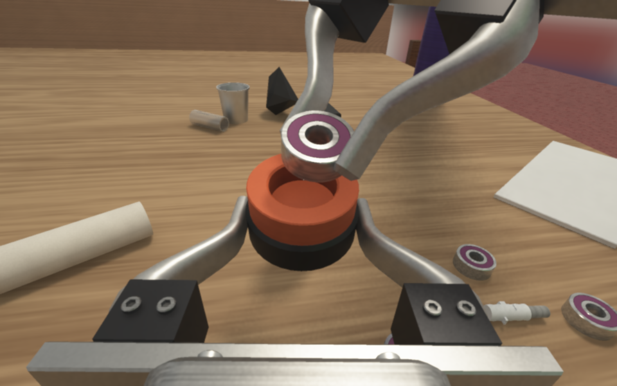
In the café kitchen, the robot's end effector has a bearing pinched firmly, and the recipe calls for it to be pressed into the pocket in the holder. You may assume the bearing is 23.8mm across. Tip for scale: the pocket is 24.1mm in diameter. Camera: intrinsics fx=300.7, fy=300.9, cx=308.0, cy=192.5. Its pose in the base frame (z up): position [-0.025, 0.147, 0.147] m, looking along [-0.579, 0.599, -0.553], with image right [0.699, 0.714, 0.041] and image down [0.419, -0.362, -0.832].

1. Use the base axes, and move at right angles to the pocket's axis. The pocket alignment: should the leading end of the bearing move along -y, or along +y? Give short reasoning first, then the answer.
Move right ≈ -4.2 mm, along [0.71, 0.70, 0.01]
Move farther from the camera ≈ -4.0 mm, along [-0.69, 0.70, 0.15]
y: -4.2 × 0.7 + -4.0 × 0.7 = -5.7 mm
=> -y
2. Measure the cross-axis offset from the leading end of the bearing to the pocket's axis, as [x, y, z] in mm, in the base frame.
[-0.2, -5.8, -0.7]
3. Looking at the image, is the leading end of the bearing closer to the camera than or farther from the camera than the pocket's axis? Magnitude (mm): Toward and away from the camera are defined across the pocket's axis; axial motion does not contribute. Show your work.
Leading end at (316,154), pocket at (302,182)
Gap along the axis ≈ 9.1 mm
Pushed straight in, it lands at (315,175)
Its miss has a component of 7.2 px farther from the camera
Scale that way ≈ 1.81 px/mm
Offset = 7.2 / 1.81 = 4.0 mm
=> 4.0 mm farther
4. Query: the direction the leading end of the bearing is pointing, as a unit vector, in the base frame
[-0.27, 0.22, -0.94]
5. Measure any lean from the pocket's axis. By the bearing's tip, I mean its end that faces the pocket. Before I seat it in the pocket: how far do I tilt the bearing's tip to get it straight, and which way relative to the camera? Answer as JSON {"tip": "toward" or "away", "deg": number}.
{"tip": "toward", "deg": 11}
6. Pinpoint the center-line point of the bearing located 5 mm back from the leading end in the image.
(317,144)
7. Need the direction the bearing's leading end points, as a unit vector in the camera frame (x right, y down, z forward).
[-0.08, 0.59, 0.81]
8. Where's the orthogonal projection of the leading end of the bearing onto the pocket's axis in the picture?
(303,161)
